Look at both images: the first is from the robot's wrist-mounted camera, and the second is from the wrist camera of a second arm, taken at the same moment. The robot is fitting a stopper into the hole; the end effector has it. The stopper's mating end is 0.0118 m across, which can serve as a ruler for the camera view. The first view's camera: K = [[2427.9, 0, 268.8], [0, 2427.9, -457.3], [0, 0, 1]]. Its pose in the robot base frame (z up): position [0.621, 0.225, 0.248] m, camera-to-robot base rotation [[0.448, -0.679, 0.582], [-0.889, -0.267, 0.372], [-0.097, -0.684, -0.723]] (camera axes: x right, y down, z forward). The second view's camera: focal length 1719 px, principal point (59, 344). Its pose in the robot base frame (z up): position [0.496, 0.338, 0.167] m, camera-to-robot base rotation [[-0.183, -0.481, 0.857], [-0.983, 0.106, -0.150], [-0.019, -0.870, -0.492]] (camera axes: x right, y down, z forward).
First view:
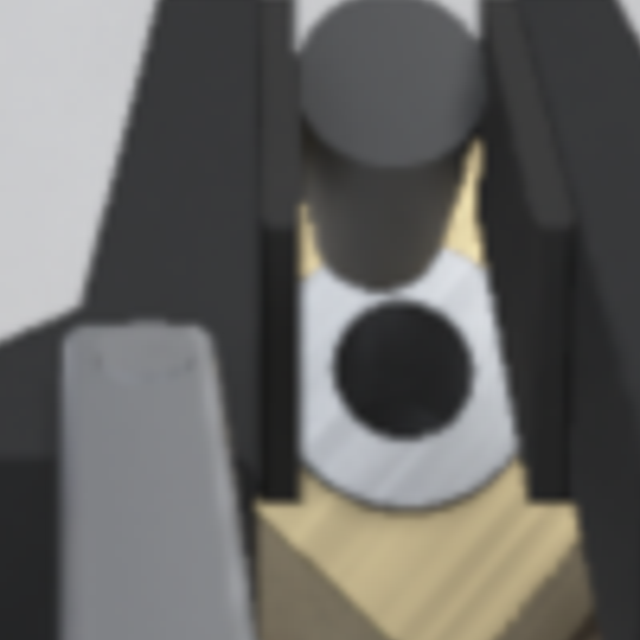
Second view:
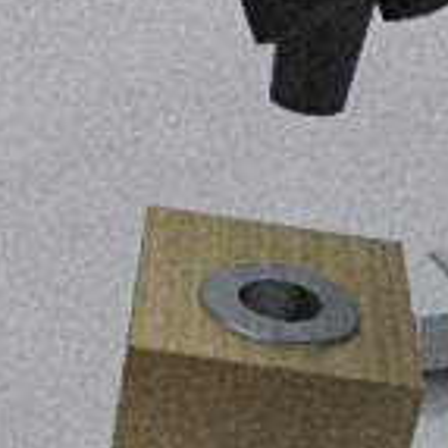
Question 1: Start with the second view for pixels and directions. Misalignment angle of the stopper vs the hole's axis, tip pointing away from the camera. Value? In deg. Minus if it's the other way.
0.0
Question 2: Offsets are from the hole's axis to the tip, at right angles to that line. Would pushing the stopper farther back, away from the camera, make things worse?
No
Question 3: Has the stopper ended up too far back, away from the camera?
No
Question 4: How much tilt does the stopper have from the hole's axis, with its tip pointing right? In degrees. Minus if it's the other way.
0.0
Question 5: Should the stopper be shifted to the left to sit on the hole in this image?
No
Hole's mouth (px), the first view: (403, 368)
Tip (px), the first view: (377, 228)
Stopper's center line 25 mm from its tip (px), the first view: (391, 75)
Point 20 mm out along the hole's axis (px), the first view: (414, 276)
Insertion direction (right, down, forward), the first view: [0.00, 0.62, 0.79]
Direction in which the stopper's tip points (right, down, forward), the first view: [0.00, 0.62, 0.79]
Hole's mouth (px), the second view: (280, 300)
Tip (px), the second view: (306, 101)
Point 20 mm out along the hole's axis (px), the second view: (307, 168)
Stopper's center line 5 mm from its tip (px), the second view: (314, 64)
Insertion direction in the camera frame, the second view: [-0.11, 0.86, 0.50]
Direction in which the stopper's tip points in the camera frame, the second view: [-0.11, 0.86, 0.50]
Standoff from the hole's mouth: 30.2 mm
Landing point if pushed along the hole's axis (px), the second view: (266, 306)
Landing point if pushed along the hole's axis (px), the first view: (364, 373)
